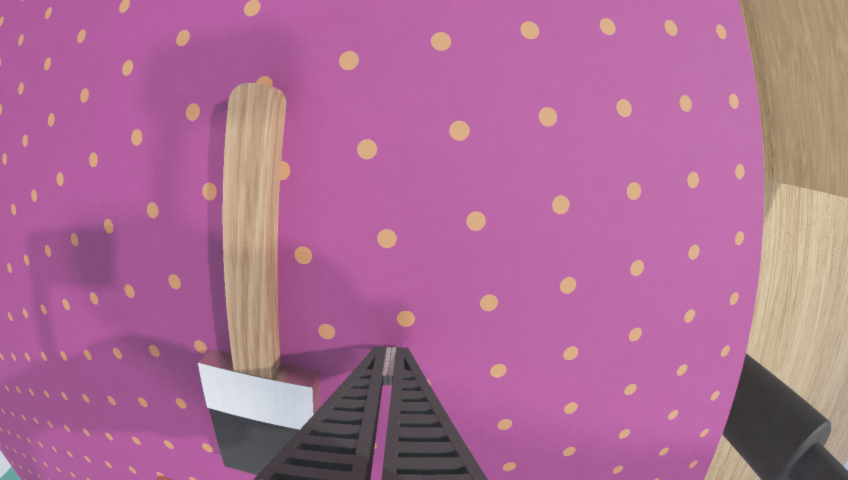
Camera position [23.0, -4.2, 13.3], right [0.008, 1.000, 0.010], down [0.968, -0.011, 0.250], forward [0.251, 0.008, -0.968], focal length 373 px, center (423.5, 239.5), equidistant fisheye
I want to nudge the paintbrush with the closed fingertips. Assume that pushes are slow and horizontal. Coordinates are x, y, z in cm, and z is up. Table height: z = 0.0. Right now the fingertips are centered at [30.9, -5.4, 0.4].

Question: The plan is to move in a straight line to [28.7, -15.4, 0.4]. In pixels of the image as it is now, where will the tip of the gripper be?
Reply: [169, 294]

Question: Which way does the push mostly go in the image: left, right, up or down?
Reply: left

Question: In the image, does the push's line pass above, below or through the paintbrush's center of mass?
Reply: Above it

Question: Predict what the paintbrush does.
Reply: It slides, and turns counterclockwise by about 40° (seen from above).
